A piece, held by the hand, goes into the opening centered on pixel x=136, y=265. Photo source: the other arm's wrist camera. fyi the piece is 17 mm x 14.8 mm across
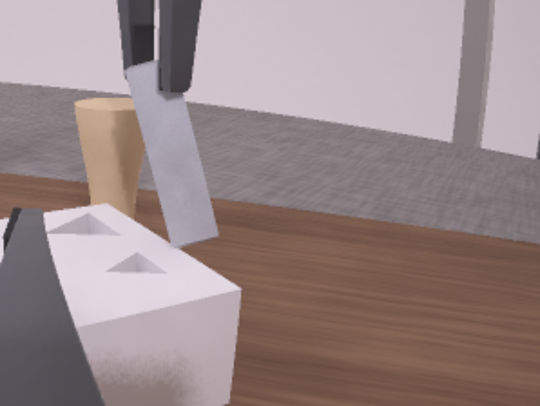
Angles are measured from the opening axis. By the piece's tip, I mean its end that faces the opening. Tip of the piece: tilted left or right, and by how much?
Right by 16°

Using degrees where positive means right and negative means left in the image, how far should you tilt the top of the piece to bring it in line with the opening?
16°

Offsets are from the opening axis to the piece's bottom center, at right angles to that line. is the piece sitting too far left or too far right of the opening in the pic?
too far right

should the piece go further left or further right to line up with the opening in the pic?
further left

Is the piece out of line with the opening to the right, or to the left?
right

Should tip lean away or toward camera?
away

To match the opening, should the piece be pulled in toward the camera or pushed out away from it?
Pulled in
